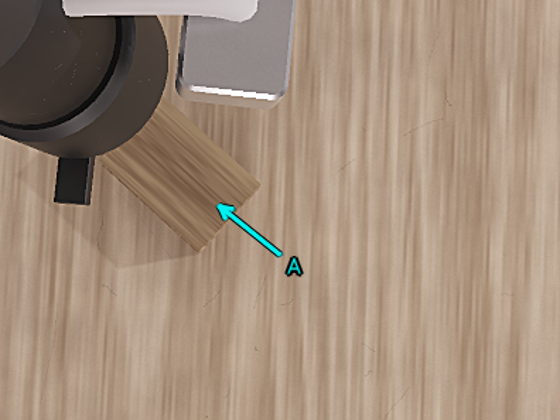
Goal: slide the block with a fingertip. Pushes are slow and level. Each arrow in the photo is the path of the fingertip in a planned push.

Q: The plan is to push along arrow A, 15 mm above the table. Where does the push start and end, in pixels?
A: From [279, 254] to [220, 206]

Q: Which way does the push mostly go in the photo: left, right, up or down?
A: left

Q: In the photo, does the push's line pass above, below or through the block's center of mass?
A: Through it

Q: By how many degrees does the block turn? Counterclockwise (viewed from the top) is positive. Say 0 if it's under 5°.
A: 0
